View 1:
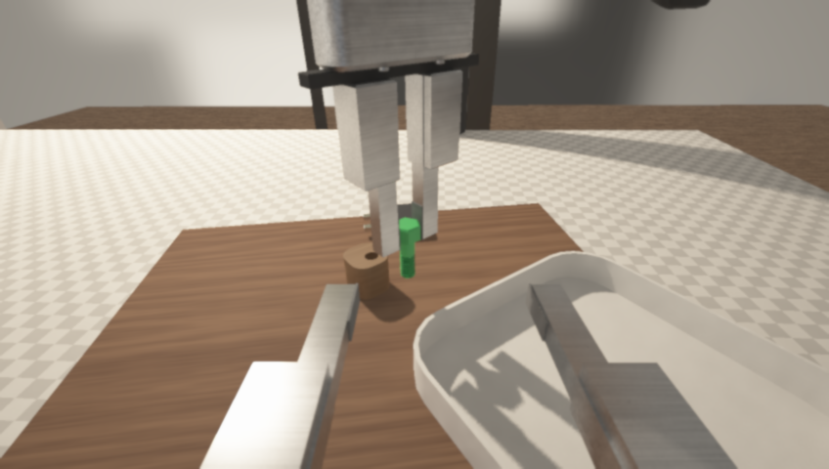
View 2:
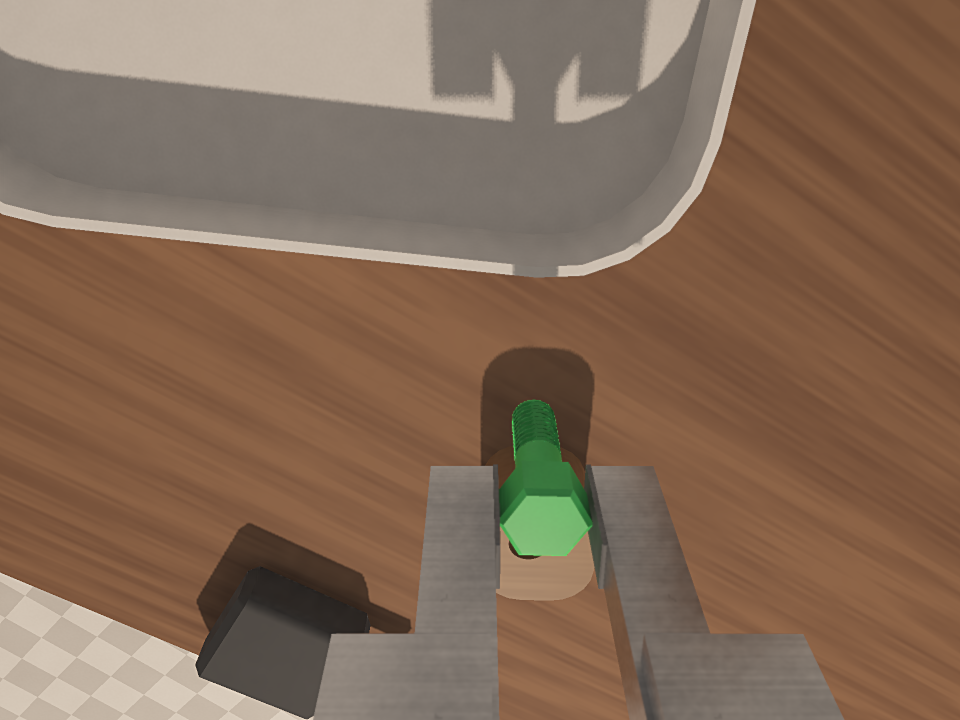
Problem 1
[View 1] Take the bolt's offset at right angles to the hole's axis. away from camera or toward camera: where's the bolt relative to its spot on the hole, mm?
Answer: toward camera, 35.2 mm
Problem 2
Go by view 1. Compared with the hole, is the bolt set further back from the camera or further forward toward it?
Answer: Further forward
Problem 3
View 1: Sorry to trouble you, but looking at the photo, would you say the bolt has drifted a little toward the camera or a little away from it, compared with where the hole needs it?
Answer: toward
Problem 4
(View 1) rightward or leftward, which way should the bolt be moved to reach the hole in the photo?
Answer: leftward
